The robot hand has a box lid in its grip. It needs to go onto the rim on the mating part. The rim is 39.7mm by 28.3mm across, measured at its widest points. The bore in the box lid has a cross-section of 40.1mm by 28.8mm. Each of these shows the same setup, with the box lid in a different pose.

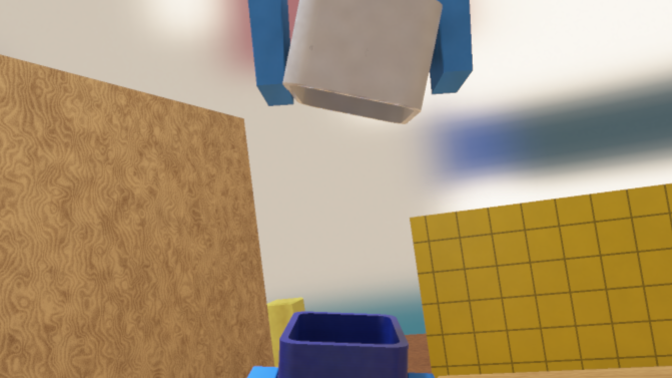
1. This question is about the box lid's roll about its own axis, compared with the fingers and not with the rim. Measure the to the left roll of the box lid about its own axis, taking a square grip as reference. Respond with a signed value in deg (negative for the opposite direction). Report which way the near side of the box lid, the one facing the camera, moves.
1.0

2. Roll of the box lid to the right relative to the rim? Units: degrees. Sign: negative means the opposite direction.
0.0

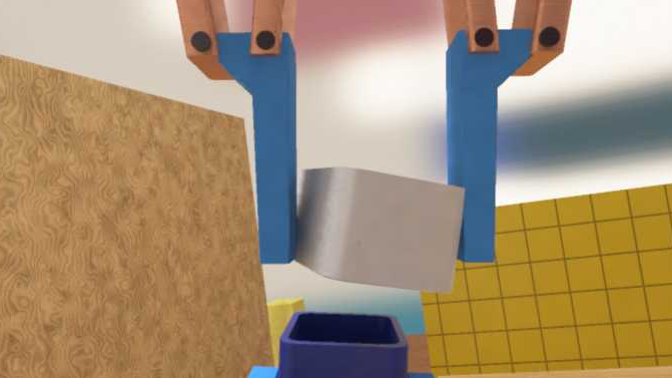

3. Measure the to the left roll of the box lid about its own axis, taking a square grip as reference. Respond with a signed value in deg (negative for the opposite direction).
-19.8

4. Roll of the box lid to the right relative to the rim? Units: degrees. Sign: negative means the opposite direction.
19.8

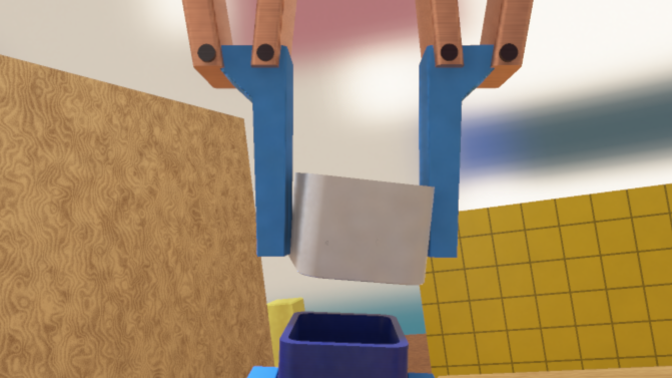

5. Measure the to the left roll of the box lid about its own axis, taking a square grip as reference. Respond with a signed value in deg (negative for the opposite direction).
-11.2

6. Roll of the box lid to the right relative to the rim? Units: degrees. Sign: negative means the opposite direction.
11.4

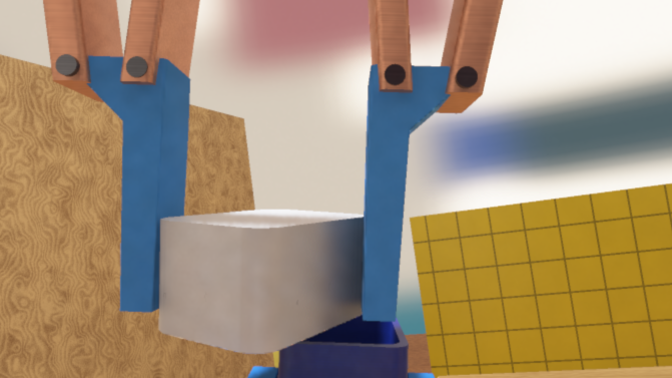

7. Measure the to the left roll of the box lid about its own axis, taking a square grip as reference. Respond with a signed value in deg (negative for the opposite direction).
30.6

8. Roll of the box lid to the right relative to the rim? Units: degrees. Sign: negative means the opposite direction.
-30.7

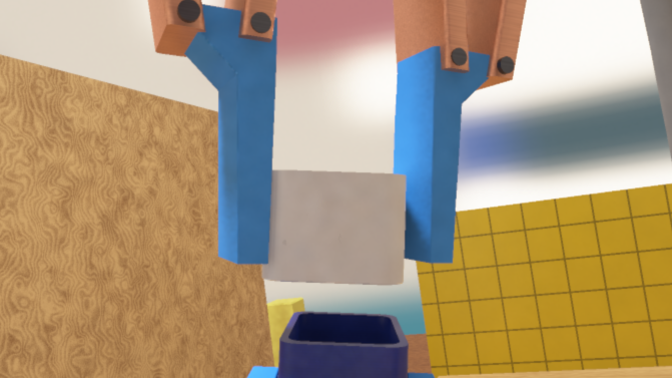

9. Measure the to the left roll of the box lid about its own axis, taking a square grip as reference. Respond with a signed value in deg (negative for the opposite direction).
24.0

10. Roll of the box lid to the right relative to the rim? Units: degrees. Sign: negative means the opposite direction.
0.7

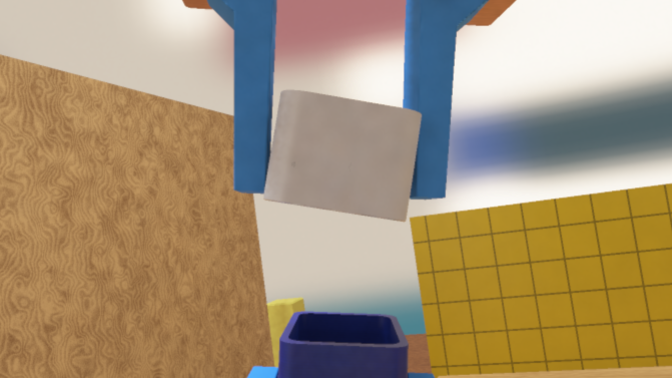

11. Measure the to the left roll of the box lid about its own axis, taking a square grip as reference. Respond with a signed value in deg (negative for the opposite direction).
0.1

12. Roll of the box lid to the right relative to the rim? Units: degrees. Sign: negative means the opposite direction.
5.4

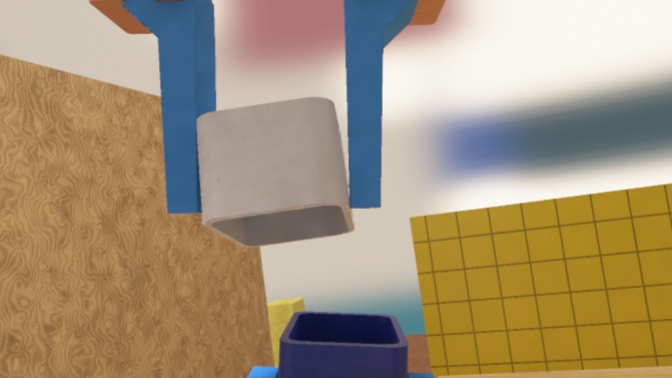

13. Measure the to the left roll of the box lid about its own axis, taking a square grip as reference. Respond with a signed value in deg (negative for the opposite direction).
2.9

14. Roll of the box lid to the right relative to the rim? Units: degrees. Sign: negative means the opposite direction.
-2.7

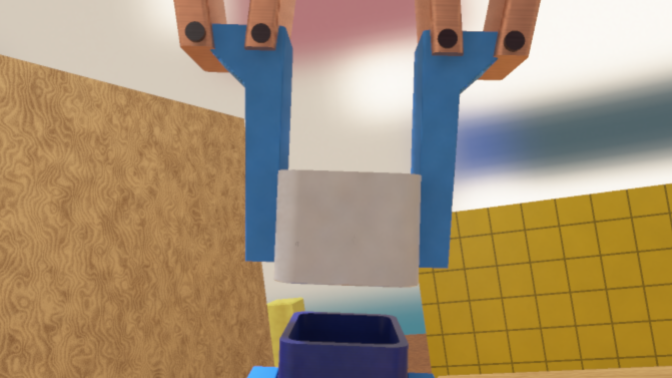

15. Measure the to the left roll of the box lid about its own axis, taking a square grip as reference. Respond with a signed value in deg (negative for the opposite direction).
0.0

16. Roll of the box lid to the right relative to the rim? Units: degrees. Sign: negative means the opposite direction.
0.0
